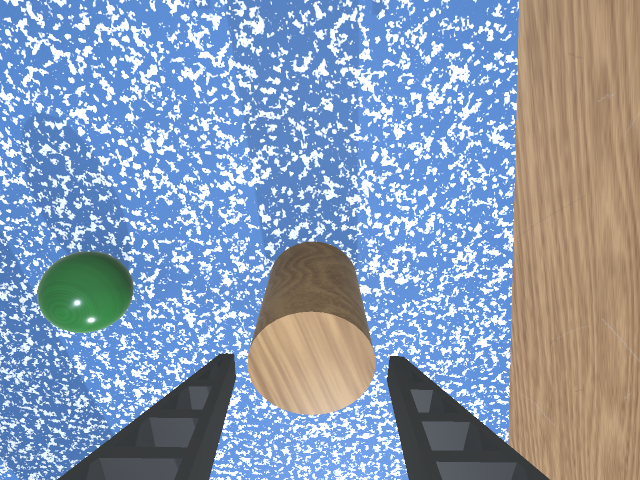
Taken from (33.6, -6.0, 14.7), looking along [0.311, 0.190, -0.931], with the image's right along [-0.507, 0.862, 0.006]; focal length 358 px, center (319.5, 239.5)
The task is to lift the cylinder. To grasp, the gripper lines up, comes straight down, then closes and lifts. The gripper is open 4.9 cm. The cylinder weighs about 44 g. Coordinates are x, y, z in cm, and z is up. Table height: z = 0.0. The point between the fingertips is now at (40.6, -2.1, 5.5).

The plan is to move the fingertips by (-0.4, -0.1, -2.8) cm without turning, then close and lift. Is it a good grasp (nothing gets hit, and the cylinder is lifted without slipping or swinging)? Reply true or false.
true
